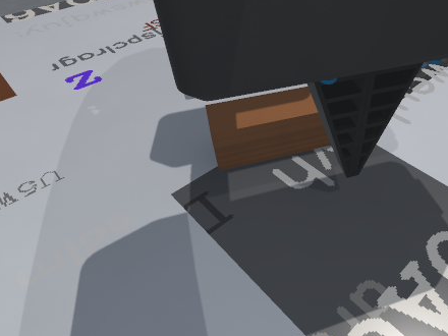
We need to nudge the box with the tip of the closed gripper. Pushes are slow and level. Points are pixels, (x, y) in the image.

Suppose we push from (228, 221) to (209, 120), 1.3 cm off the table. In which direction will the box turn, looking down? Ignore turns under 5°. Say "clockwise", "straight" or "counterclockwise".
clockwise
